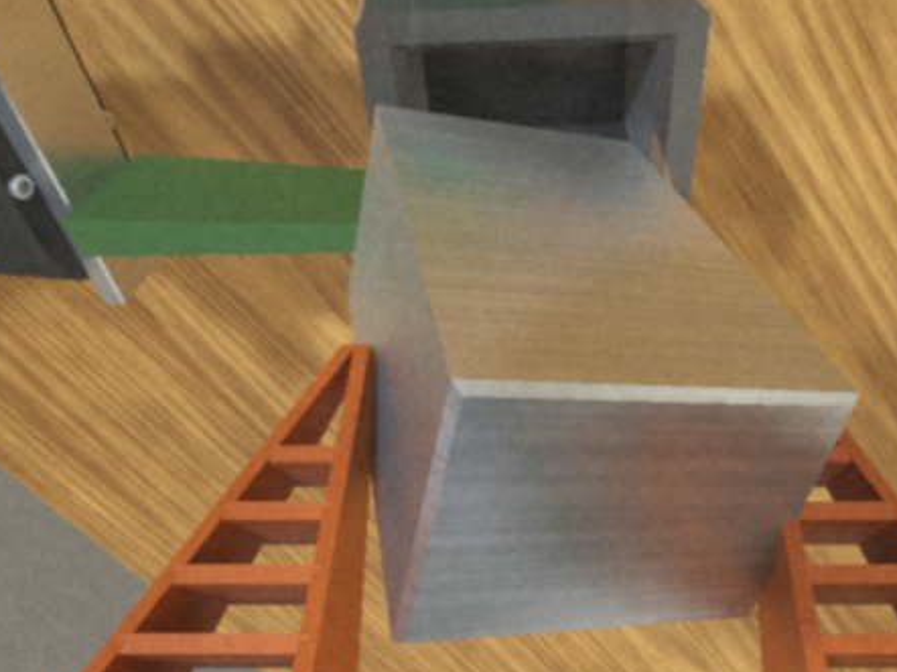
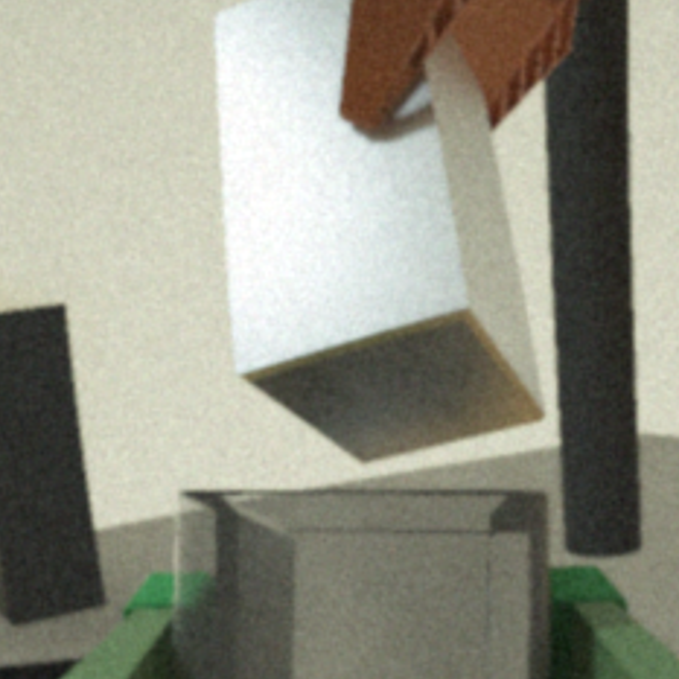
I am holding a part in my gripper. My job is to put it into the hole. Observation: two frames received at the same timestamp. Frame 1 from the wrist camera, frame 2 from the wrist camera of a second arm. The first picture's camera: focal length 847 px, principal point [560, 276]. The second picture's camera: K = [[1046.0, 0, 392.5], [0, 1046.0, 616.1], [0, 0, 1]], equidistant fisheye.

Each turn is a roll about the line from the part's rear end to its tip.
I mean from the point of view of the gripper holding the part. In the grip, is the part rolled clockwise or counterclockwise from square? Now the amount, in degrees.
clockwise, 14.4°
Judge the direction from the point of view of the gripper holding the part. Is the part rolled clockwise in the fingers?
yes
